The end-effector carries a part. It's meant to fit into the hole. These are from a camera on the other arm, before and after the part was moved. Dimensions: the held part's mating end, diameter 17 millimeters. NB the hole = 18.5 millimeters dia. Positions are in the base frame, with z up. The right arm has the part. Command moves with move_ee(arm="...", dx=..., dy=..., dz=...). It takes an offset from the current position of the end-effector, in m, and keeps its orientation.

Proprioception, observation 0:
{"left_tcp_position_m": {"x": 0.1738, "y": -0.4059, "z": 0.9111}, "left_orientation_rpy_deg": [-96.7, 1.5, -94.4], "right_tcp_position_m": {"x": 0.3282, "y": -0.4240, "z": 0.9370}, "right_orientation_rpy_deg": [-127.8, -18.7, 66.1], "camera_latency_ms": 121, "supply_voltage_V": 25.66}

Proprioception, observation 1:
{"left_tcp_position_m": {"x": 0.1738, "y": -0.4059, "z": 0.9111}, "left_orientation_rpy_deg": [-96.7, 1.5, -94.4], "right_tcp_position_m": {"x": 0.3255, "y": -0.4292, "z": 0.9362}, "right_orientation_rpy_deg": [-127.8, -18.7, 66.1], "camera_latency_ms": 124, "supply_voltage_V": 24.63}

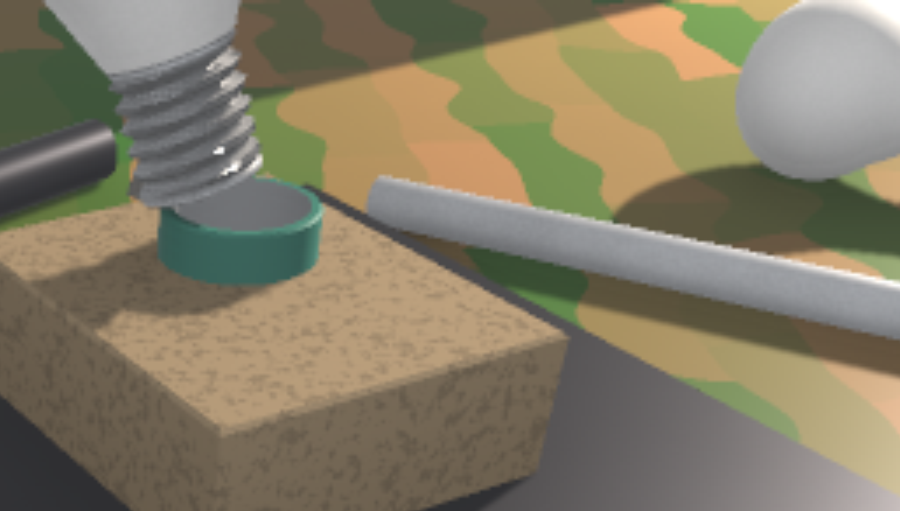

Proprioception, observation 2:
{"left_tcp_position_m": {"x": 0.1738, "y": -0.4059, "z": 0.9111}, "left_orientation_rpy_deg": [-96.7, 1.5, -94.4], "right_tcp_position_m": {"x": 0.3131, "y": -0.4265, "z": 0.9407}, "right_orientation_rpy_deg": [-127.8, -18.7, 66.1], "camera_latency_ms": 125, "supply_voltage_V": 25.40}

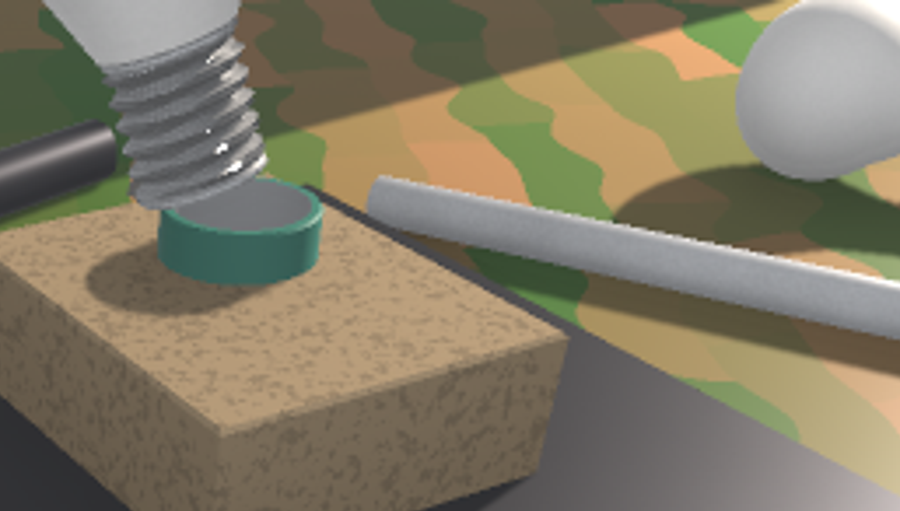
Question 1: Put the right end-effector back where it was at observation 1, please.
move_ee(arm="right", dx=0.0124, dy=-0.0027, dz=-0.0045)
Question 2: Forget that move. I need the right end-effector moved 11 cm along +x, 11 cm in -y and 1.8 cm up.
move_ee(arm="right", dx=0.1100, dy=-0.1100, dz=0.0180)
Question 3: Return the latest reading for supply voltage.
25.40 V
